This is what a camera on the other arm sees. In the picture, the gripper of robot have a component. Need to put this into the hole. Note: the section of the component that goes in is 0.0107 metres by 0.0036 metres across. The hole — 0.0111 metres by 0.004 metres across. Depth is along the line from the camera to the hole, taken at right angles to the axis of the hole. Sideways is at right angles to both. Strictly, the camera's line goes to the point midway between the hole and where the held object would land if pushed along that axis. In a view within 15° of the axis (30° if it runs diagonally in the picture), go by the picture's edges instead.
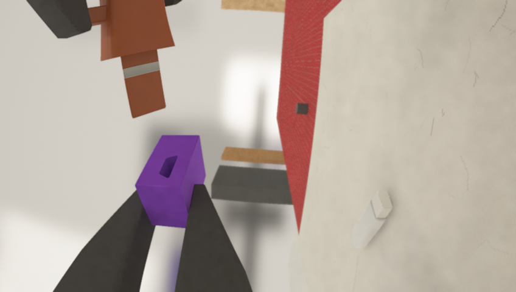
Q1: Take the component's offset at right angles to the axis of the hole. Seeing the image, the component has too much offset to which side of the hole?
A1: The left
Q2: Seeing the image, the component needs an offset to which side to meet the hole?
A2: The right
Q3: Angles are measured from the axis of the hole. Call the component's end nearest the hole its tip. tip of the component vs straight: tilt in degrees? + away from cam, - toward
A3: -12°
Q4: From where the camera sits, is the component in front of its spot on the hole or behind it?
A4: behind
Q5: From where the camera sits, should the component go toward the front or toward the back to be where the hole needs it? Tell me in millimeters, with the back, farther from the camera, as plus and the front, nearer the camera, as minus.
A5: -1 mm
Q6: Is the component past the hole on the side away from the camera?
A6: Yes
